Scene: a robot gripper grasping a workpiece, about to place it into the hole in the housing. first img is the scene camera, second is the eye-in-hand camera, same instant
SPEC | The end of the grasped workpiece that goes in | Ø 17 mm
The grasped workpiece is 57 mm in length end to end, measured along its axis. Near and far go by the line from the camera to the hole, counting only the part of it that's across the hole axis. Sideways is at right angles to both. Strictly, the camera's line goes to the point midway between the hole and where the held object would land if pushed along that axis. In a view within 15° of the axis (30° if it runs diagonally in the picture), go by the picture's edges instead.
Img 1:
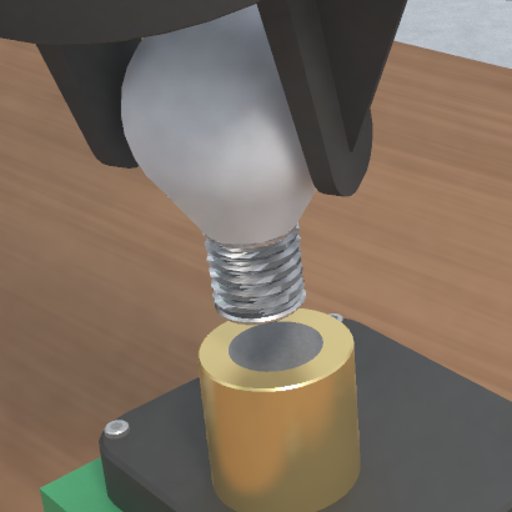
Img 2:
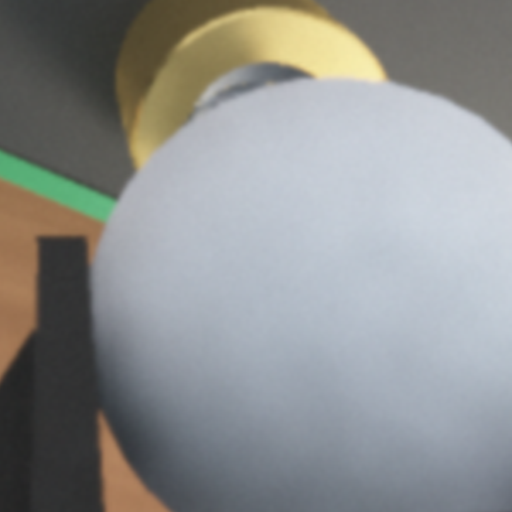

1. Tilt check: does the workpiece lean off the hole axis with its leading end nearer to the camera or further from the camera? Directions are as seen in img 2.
nearer
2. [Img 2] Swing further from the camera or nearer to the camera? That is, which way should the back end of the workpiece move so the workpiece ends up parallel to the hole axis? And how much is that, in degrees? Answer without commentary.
2 degrees nearer
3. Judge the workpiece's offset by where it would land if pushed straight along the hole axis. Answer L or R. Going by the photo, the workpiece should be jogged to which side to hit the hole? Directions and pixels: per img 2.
R
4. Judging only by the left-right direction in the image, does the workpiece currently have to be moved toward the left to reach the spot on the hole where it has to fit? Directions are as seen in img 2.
No
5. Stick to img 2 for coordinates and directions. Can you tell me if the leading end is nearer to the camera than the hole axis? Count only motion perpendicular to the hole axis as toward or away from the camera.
yes
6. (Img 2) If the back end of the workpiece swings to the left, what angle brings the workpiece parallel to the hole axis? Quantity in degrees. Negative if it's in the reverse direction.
-1
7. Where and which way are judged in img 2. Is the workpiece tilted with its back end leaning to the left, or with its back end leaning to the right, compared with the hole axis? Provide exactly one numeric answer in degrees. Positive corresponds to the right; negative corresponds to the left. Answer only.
-1
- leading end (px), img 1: [260, 302]
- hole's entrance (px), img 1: [276, 345]
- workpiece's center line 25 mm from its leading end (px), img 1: [245, 180]
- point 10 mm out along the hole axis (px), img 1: [271, 299]
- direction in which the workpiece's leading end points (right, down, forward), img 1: [0.01, 0.89, 0.46]
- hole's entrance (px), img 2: [265, 140]
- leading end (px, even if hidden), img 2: [252, 157]
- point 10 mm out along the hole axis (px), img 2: [282, 168]
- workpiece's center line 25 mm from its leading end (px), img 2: [297, 253]
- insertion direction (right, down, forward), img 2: [-0.01, -0.35, 0.94]
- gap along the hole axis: 8.4 mm
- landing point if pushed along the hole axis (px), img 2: [239, 134]
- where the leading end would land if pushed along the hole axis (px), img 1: [264, 341]
